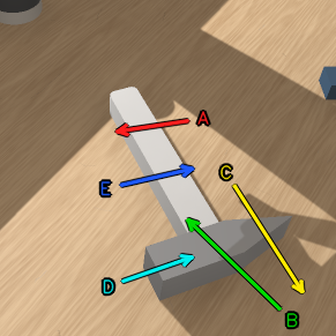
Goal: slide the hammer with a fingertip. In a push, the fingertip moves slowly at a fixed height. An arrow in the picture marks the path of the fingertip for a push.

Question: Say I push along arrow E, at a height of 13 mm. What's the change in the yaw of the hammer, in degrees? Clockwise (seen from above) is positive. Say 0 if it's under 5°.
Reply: 28
